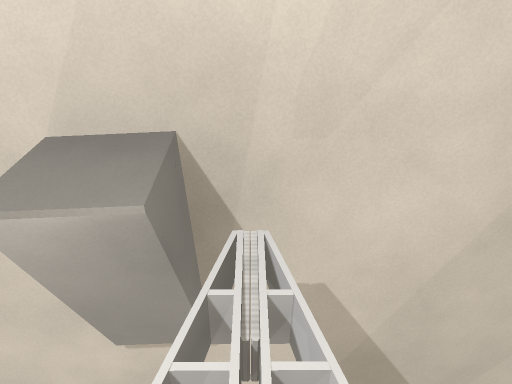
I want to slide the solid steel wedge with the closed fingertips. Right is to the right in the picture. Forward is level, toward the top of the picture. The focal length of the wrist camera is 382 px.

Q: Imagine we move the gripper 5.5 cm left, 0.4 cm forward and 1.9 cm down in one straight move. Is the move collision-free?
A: No.

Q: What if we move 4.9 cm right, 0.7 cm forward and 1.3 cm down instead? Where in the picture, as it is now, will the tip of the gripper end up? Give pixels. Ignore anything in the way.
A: (408, 203)

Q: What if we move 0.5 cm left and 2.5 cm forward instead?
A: (229, 175)

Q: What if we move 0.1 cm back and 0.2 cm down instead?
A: (250, 249)

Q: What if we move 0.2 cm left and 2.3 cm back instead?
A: (244, 306)
